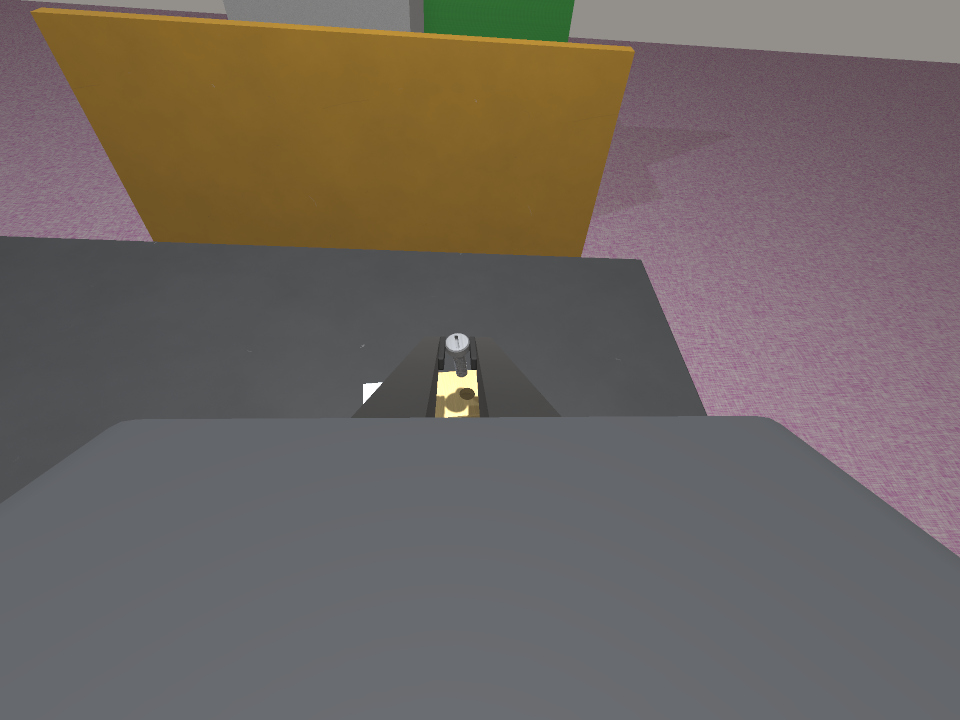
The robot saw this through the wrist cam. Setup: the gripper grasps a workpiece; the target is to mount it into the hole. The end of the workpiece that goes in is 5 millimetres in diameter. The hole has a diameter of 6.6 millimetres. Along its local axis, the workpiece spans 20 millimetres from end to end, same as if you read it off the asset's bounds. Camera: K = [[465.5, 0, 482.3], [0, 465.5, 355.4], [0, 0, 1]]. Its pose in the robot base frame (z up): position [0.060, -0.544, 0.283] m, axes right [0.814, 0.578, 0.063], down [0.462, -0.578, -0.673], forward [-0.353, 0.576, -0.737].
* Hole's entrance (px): (467, 393)
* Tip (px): (461, 372)
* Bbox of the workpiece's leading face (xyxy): [456, 368, 467, 377]
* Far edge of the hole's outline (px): (467, 387)
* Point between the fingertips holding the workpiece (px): (457, 341)
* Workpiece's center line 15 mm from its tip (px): (458, 350)
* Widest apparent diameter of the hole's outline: 15 px
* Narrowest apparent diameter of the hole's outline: 12 px
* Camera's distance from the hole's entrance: 20.0 cm
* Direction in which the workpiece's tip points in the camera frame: [0.06, 0.61, 0.79]
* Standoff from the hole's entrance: 10 mm
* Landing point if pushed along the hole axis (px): (461, 387)
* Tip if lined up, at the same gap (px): (468, 379)
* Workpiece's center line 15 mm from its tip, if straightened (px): (463, 348)

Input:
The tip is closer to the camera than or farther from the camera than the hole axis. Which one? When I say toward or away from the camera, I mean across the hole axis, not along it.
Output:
Farther

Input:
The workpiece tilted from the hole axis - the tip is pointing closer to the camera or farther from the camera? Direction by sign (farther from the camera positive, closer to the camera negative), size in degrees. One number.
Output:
+5

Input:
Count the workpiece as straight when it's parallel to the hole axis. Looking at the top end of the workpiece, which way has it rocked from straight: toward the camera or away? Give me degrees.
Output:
Toward the camera, 5°

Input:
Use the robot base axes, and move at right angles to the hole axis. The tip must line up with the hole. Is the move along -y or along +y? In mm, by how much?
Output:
1 mm -y

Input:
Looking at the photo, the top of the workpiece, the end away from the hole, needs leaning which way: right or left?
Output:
right

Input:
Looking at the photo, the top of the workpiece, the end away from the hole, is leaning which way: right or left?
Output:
left

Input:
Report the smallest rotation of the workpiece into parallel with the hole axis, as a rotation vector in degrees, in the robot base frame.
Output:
[-8, 3, 0]

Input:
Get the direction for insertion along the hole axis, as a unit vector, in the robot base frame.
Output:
[0.00, 0.00, -1.00]

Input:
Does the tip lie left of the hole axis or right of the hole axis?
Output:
Left

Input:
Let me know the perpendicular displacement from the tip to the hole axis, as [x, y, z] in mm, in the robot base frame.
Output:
[4.1, -1.1, 0.0]
